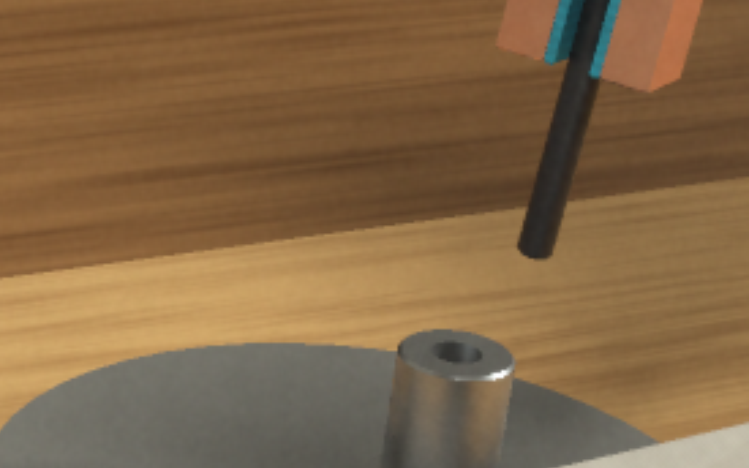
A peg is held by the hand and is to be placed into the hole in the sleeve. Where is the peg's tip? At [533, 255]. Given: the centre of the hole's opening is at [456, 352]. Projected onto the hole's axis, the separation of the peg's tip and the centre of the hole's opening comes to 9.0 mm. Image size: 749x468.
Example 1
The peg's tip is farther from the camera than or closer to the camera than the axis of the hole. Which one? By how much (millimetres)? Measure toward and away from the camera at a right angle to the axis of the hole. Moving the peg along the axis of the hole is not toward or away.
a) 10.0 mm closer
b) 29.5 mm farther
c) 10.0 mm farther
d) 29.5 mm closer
c
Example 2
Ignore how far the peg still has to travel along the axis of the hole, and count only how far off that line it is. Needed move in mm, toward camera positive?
10.0 mm
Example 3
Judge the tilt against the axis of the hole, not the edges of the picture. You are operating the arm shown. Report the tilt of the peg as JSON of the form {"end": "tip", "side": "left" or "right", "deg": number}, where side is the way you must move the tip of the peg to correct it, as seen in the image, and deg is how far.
{"end": "tip", "side": "right", "deg": 6}
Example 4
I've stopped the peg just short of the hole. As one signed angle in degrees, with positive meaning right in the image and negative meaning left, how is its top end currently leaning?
6°
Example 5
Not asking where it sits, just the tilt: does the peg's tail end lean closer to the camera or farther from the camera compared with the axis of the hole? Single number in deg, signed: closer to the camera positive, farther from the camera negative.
-7
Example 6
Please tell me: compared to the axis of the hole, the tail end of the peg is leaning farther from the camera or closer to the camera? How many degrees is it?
farther, 7°
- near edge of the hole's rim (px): [454, 363]
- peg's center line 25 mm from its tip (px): [591, 43]
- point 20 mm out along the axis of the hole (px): [482, 188]
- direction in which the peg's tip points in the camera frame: [-0.19, 0.88, 0.44]
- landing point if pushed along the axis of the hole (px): [521, 327]
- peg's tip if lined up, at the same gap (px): [468, 279]
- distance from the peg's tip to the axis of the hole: 12.2 mm
